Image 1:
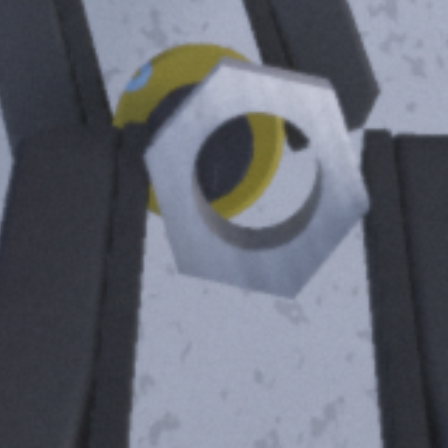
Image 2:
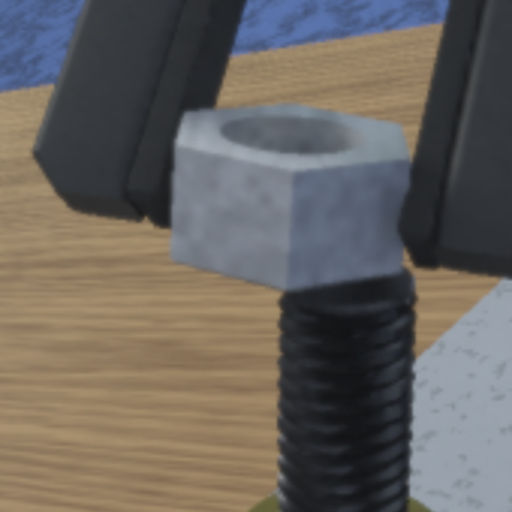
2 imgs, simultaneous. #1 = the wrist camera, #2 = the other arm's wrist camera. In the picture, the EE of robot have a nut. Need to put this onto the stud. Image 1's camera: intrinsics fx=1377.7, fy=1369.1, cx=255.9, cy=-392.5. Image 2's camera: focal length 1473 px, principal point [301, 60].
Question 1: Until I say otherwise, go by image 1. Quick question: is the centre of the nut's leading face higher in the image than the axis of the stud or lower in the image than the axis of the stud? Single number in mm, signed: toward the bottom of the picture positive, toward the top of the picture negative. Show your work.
Leading end at [256, 162], stud at [197, 145]
Gap along the axis ≈ 0.7 mm
Pushed straight on, it lands at [255, 161]
Its miss has a component of 16.9 px toward the bottom of the picture
Scale that way ≈ 15.43 px/mm
Offset = 16.9 / 15.43 = 1.1 mm
So: 1.1
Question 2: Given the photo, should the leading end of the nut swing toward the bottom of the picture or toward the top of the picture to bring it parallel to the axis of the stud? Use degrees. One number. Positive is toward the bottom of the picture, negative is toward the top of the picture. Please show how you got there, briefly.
Leading end at [256, 162]
10 mm back along its center line: [257, 190]
If it were straight, that would be at [261, 173]
The difference has a component of 16.6 px toward the bottom of the picture
At about 17.42 px/mm, that's 16.6 / 17.42 = 1.0 mm
Its tail end leans asin(1.0 / 10) = 6° that way, so its leading end points toward the top of the picture
So: 6
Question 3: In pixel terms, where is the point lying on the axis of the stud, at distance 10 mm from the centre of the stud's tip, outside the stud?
[196, 154]
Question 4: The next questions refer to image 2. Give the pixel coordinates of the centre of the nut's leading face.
[285, 248]
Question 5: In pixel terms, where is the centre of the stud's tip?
[348, 277]
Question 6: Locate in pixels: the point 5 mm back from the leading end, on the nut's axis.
[291, 164]
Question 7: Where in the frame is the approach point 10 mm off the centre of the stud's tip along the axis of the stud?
[351, 108]
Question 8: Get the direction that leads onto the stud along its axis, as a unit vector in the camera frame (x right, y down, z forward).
[-0.01, 0.96, 0.29]
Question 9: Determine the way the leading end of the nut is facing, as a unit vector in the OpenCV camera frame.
[-0.06, 0.98, 0.21]
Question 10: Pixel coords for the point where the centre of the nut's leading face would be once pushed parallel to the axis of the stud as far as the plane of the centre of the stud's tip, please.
[285, 259]
